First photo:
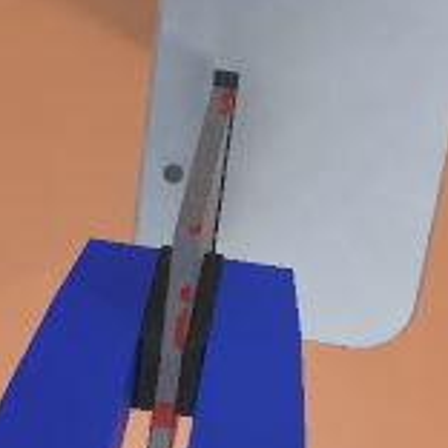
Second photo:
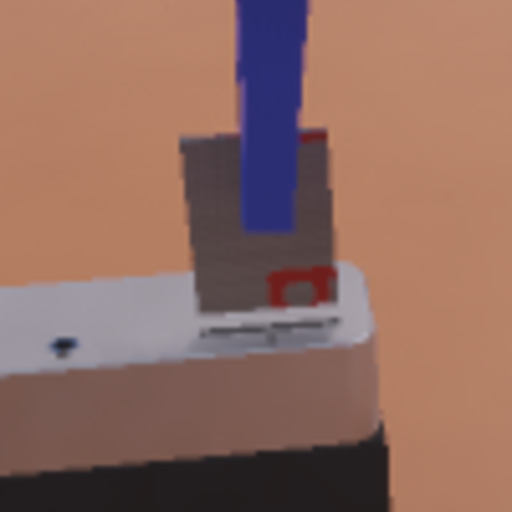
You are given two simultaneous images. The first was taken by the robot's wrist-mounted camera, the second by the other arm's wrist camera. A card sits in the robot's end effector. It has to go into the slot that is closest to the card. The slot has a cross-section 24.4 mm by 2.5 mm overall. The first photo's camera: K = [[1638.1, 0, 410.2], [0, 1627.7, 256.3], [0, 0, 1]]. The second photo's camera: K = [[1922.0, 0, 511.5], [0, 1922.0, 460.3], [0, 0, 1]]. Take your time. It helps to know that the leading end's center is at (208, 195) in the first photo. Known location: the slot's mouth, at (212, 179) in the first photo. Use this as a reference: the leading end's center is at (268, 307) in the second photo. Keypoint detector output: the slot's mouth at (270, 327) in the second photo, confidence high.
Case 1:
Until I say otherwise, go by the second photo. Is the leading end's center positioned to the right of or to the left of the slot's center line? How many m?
0.0000 m
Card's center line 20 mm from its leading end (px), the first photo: (187, 288)
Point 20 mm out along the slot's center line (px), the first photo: (191, 268)
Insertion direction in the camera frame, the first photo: [-0.01, -0.46, 0.89]
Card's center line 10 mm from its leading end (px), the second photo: (264, 255)
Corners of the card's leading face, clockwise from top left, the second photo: (197, 310), (337, 298), (338, 304), (198, 316)
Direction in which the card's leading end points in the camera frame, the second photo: [0.01, 0.84, 0.54]
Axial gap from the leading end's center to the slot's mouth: 0.0039 m
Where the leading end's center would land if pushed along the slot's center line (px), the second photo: (270, 327)
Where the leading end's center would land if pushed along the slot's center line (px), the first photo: (212, 179)

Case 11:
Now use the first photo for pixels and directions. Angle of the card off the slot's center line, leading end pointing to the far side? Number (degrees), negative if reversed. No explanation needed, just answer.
0

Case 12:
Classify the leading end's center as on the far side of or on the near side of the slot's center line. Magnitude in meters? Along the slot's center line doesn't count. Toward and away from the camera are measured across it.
0.0000 m
